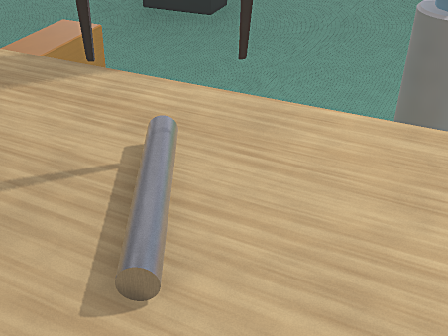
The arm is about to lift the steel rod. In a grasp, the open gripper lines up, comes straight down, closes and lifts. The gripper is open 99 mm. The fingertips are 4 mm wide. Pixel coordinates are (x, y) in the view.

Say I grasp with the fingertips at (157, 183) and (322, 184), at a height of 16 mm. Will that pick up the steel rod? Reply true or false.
false
